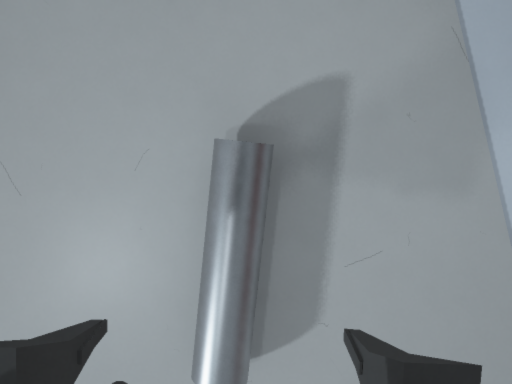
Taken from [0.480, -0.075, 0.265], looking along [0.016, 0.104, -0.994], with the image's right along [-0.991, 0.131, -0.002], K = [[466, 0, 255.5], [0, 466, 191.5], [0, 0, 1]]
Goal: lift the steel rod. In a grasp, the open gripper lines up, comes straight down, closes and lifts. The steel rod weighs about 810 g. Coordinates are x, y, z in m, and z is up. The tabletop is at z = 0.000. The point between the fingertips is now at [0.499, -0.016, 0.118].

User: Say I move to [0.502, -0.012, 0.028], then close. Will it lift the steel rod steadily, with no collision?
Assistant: No

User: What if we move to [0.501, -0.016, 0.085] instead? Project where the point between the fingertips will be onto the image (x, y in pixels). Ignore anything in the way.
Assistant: [224, 297]

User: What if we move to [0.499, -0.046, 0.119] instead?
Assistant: [212, 239]
